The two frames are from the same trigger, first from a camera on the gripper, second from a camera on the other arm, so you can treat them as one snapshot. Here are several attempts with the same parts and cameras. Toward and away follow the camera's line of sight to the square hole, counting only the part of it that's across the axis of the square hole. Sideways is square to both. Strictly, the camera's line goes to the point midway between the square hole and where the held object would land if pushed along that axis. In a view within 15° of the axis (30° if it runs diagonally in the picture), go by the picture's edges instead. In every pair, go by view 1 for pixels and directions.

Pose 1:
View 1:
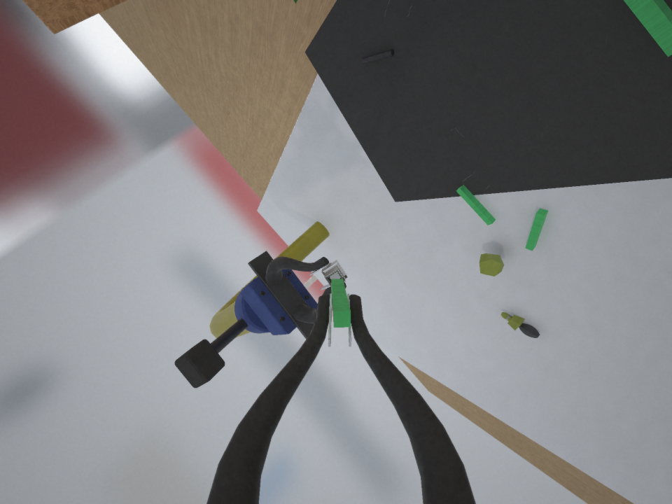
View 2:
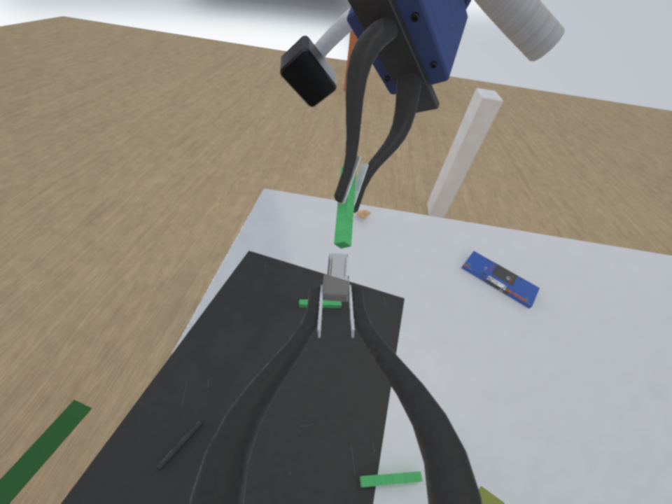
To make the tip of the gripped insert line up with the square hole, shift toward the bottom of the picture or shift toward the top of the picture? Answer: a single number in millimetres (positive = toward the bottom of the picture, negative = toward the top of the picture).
-1.2
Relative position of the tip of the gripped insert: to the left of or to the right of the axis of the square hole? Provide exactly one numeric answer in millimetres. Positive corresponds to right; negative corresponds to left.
0.9
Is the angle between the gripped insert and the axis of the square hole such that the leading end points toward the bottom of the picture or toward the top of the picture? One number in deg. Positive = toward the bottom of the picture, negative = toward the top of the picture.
0
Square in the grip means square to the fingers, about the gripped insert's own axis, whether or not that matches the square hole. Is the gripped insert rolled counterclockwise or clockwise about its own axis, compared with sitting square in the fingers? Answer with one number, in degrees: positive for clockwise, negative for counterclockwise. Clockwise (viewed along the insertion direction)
0
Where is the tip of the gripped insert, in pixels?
[337, 284]
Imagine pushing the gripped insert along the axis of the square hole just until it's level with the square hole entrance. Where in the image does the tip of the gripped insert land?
[336, 281]

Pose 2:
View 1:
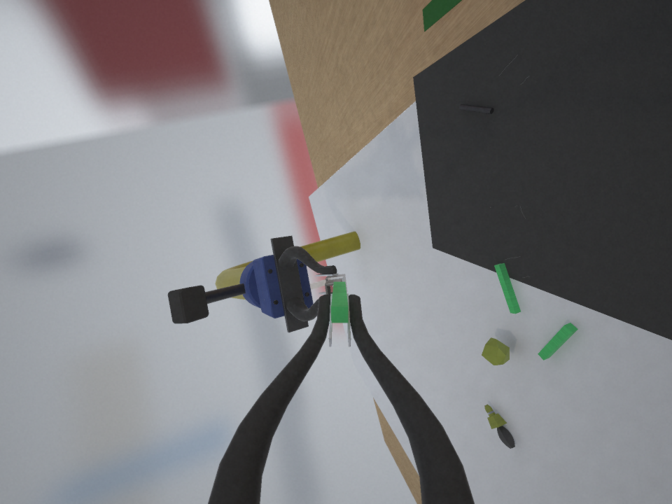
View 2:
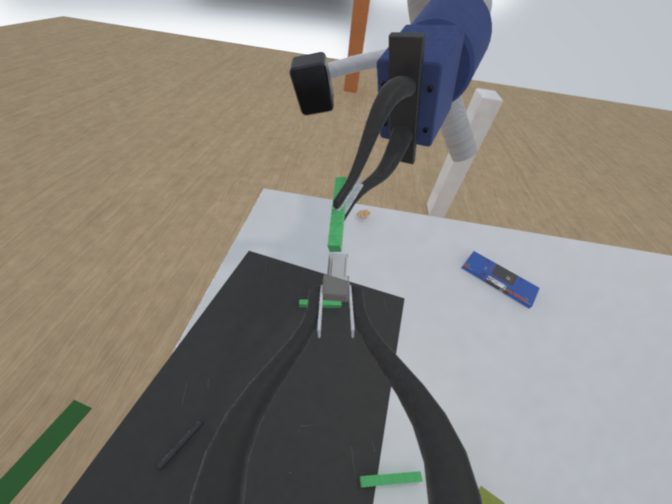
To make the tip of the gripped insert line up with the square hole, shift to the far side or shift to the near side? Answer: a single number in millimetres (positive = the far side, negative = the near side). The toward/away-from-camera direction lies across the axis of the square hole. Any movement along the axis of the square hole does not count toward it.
6.2
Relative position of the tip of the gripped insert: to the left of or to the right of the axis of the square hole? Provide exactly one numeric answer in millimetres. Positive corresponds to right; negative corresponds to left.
2.5
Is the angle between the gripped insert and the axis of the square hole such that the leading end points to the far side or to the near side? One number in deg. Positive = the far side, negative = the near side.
4
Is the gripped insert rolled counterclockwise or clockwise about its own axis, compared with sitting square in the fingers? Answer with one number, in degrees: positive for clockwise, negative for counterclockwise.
0
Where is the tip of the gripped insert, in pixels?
[339, 287]
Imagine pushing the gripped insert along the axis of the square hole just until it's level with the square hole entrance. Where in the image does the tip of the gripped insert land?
[340, 284]

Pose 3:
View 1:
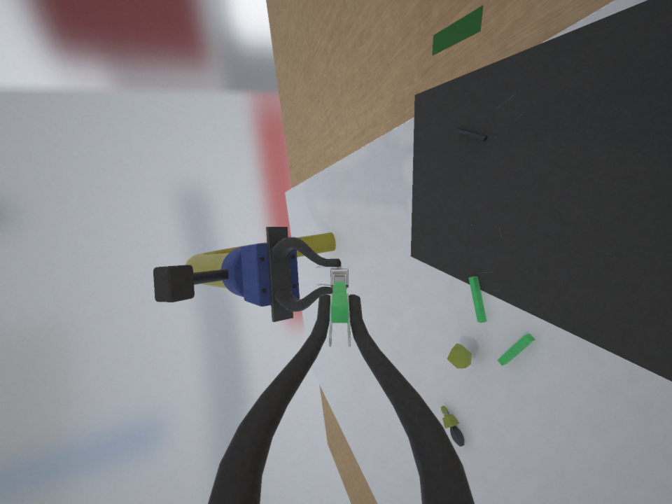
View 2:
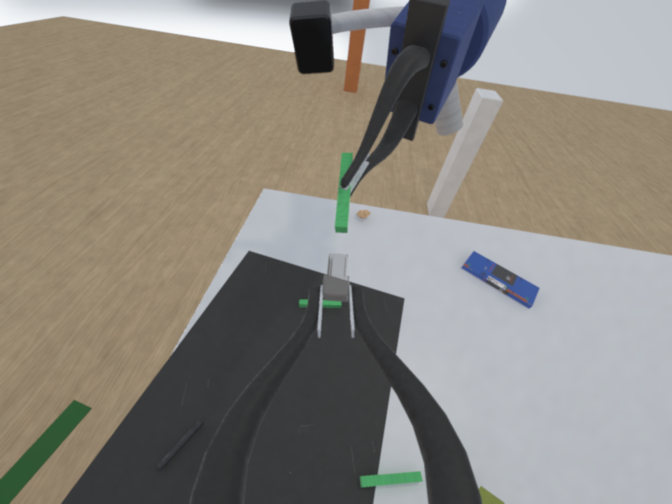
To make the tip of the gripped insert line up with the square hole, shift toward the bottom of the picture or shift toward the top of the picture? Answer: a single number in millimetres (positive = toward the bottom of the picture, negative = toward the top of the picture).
0.0
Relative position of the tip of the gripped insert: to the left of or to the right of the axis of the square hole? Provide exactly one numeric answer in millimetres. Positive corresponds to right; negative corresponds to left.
0.0
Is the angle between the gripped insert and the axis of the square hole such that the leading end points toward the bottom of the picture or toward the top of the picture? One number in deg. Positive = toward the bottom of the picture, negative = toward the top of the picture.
0
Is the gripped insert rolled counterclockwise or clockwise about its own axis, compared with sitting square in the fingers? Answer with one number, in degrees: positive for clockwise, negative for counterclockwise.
0
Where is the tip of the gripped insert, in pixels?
[339, 287]
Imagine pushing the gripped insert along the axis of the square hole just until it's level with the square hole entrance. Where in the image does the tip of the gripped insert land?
[339, 282]
